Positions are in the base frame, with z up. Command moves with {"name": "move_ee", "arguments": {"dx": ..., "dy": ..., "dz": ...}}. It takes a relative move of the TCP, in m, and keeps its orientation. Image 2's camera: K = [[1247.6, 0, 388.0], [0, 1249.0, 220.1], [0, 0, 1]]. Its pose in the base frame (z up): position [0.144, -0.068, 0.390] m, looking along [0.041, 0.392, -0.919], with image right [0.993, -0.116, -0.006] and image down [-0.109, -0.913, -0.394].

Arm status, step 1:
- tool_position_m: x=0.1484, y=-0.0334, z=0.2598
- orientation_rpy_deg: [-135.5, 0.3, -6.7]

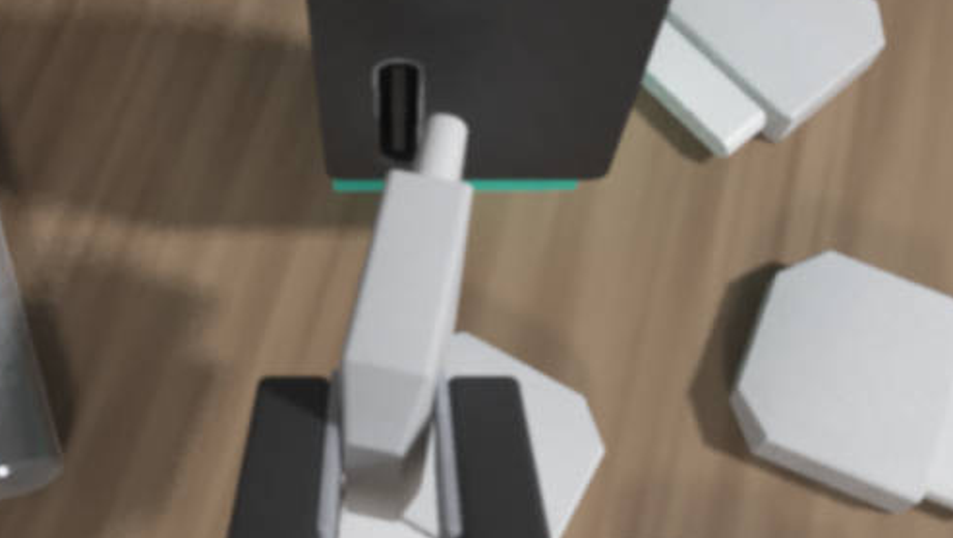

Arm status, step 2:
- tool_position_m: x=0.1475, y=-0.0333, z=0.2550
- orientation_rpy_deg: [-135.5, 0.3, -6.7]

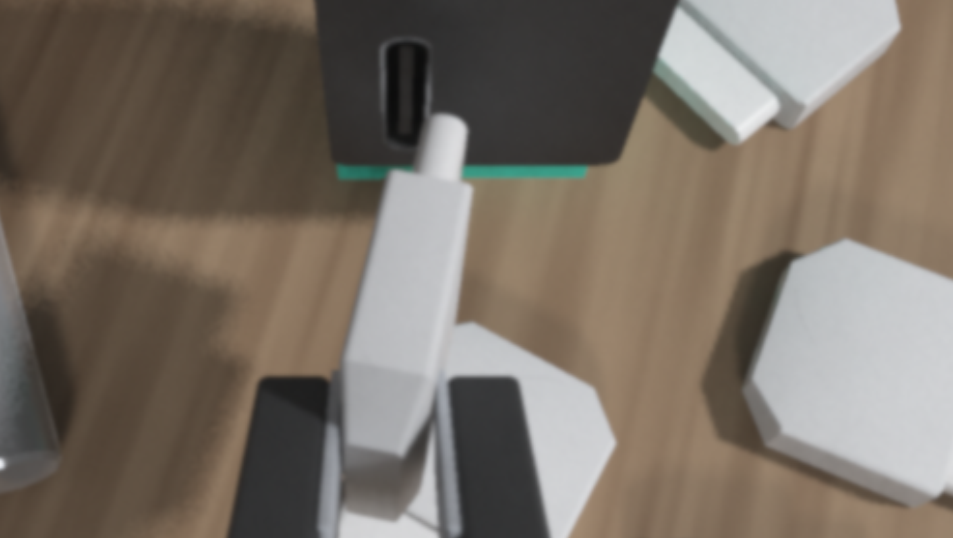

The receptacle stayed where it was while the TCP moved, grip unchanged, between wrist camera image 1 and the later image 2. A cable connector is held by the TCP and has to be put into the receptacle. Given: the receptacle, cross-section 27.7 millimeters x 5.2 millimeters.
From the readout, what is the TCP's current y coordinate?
-0.0333 m
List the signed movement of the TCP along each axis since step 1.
x=-0.0009, y=0.0001, z=-0.0048
